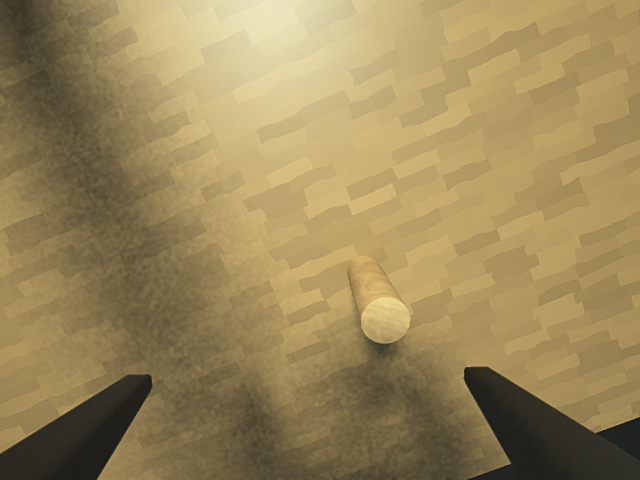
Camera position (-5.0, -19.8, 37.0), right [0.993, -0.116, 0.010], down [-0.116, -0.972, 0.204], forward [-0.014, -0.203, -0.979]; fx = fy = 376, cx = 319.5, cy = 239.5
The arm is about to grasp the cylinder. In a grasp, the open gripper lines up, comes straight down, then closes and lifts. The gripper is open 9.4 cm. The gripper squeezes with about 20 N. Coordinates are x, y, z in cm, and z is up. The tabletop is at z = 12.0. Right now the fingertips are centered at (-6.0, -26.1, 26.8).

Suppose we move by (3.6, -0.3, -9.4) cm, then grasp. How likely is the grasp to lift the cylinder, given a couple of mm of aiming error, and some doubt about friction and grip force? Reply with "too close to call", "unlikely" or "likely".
too close to call
